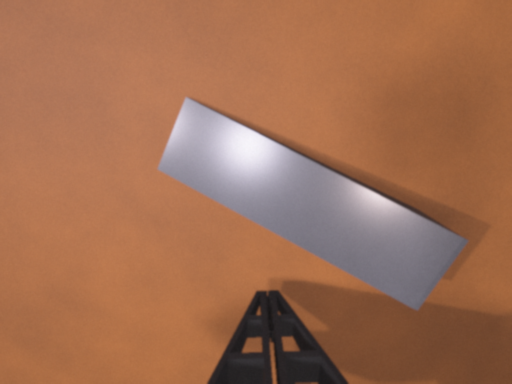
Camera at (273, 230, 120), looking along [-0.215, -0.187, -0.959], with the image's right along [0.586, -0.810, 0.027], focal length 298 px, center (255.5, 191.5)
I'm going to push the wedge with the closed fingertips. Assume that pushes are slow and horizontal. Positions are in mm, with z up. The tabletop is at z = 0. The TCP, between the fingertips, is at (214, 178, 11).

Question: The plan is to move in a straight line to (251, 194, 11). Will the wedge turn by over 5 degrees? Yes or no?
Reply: Yes
